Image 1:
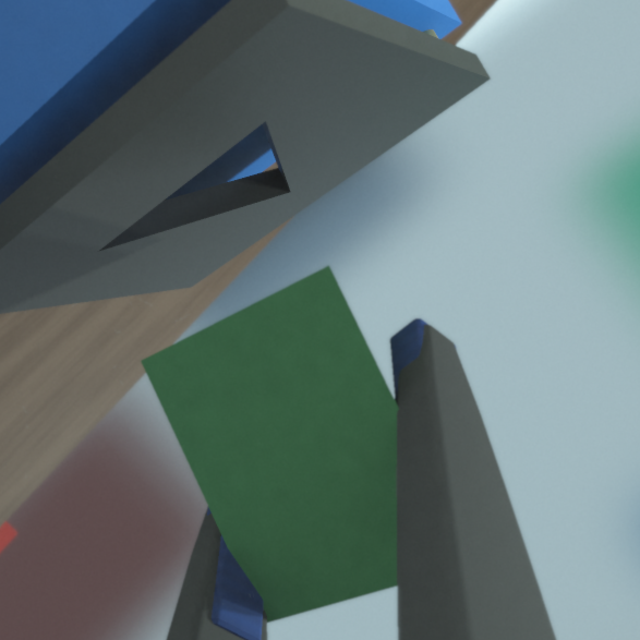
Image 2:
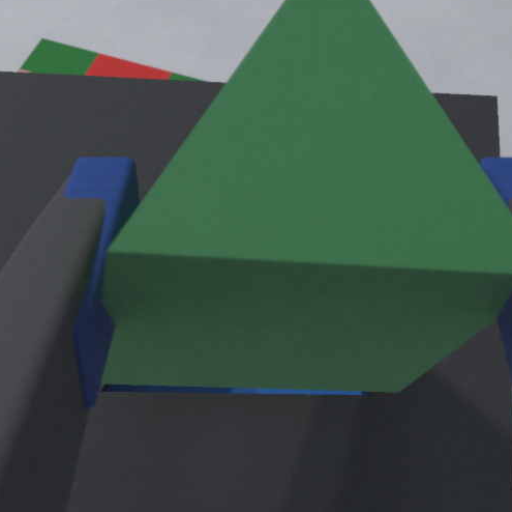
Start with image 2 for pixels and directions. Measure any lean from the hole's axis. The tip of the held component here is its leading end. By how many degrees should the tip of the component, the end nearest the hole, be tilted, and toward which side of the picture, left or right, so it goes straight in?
5° to the right
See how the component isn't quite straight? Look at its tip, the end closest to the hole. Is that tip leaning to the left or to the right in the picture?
Left
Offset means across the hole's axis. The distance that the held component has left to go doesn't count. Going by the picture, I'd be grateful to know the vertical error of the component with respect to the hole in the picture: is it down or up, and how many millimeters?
Down, 1.7 mm
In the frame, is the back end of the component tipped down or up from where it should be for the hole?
up
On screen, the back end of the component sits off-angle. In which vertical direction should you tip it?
Down
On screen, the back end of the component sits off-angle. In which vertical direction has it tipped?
Up
